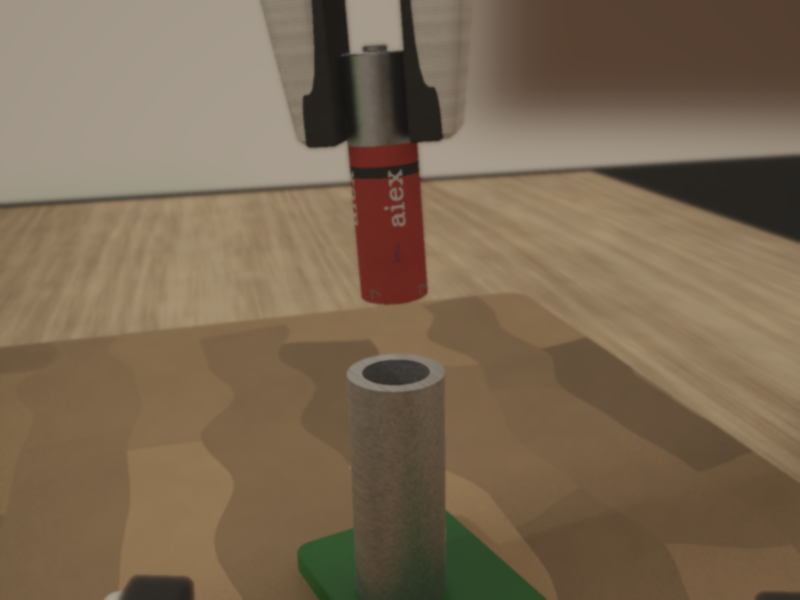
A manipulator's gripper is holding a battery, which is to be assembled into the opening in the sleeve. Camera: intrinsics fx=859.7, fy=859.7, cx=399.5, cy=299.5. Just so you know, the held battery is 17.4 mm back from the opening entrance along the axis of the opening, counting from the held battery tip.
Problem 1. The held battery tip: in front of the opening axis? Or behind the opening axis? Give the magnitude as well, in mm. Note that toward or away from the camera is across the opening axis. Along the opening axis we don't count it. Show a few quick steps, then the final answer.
Lower end at (394, 295), opening at (395, 371)
Gap along the axis ≈ 17.4 mm
Pushed straight in, it lands at (396, 371)
Its miss has a component of 0.4 px away from the viewer
Scale that way ≈ 1.75 px/mm
Offset = 0.4 / 1.75 = 0.2 mm
Answer: Behind, 0.2 mm
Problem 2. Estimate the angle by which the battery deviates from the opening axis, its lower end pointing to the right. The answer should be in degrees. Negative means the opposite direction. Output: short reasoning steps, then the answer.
Lower end at (394, 295)
50 mm back along its center line: (375, 51)
If it were straight, that would be at (388, 51)
The difference has a component of 13.8 px to the left
At about 5.12 px/mm, that's 13.8 / 5.12 = 2.7 mm
Its top leans asin(2.7 / 50) = 3° that way, so its lower end points to the right
Answer: 3
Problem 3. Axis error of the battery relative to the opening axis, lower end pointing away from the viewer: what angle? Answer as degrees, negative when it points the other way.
-1
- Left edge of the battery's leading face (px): (361, 298)
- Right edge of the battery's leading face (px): (428, 293)
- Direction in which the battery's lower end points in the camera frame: [0.07, 0.95, 0.29]
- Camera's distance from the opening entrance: 18.9 cm
